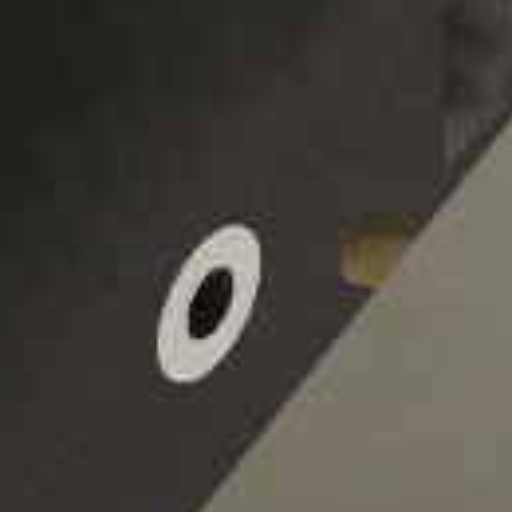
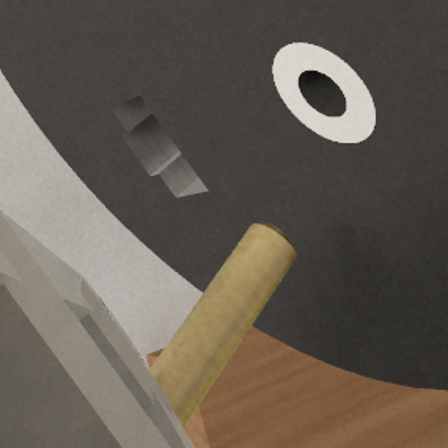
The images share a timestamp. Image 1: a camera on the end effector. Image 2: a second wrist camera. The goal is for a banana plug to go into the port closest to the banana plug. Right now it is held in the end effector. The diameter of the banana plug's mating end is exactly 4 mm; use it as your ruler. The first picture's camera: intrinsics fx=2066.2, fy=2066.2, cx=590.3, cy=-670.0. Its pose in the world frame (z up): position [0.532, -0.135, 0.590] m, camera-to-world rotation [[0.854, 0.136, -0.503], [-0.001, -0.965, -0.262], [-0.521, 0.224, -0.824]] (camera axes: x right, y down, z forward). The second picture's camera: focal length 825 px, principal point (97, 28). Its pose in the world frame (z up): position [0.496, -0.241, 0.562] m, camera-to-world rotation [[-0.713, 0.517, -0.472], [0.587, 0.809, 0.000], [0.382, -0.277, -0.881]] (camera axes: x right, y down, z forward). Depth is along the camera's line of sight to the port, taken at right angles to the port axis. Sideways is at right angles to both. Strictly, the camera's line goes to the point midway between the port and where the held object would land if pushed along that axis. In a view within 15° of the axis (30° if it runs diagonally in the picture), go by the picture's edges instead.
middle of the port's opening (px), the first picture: (210, 302)
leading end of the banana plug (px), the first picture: (351, 245)
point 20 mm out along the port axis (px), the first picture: (477, 433)
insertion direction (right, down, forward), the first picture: [-0.85, -0.14, 0.50]
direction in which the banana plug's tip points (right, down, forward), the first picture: [-0.87, 0.06, 0.48]
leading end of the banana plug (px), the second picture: (277, 235)
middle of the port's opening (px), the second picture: (322, 93)
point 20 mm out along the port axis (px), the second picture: (146, 260)
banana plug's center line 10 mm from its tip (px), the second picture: (202, 345)
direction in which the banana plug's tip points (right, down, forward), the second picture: [0.62, -0.68, 0.40]
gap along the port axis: 9.2 mm
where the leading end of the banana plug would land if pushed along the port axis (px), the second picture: (347, 162)
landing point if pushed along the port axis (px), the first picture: (233, 192)
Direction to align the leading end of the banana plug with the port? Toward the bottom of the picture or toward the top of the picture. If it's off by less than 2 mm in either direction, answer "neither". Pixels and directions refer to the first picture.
down
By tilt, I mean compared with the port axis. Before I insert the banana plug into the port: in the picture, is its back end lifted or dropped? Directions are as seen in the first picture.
Lifted
